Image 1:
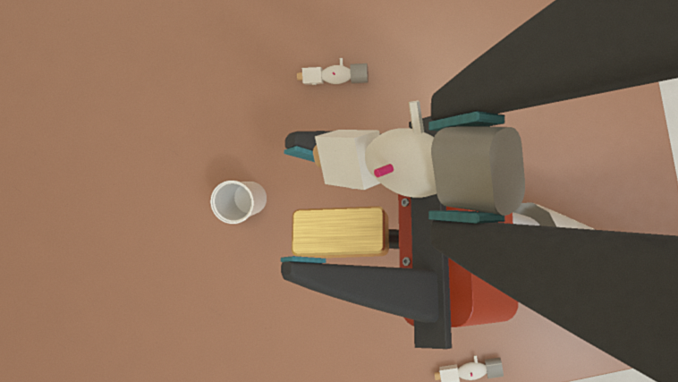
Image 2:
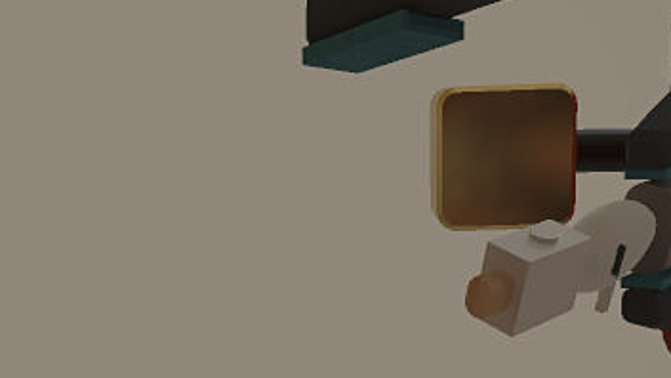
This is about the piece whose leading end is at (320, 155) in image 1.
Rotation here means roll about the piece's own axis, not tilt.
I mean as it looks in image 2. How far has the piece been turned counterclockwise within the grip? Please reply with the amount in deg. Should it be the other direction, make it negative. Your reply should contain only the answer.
-18
